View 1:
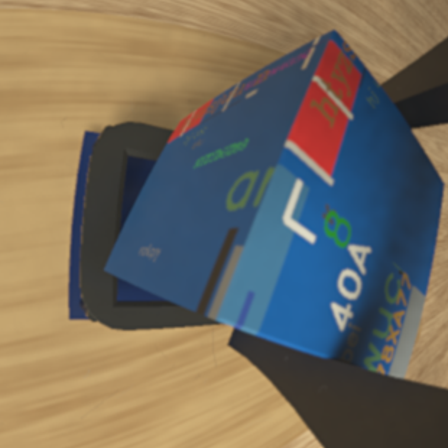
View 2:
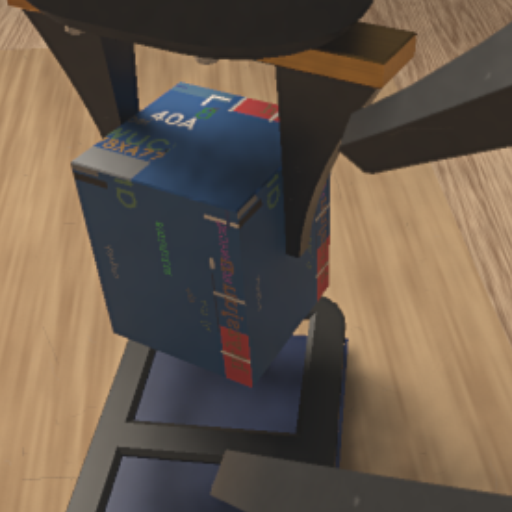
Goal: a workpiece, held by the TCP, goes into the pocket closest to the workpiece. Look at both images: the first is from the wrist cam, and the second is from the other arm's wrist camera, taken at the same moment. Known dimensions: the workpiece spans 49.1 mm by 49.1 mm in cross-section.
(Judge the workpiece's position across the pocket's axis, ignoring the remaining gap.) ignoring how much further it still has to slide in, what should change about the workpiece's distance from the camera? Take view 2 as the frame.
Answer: make it closer

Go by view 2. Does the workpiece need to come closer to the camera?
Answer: Yes.

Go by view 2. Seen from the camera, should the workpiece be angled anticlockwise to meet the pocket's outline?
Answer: Yes

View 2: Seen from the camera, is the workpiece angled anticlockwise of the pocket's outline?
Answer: No
